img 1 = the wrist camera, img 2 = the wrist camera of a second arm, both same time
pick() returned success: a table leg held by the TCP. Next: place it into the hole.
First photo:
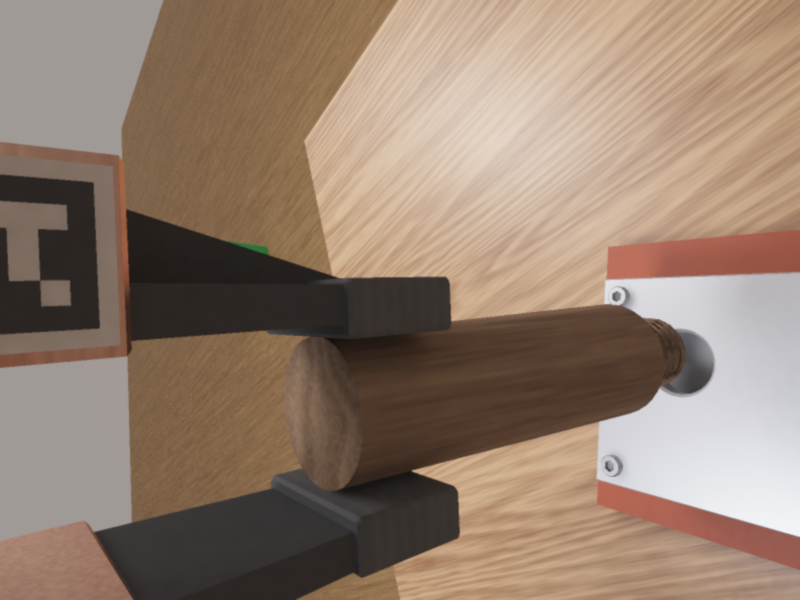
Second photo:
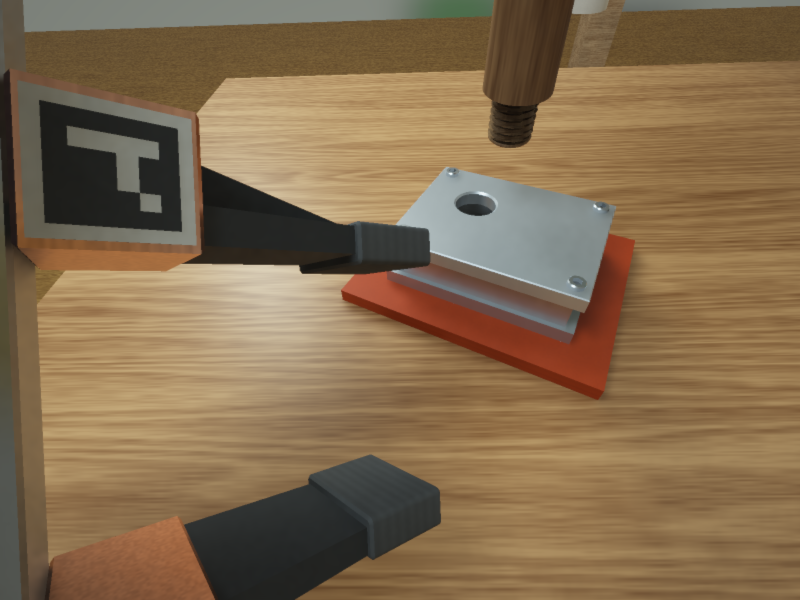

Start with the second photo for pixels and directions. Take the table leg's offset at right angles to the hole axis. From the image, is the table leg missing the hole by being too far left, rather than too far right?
No
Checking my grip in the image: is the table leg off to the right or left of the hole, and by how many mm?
Right, 9 mm
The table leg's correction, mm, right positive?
-9 mm
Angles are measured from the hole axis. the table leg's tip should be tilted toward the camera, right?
yes
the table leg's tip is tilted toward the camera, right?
no
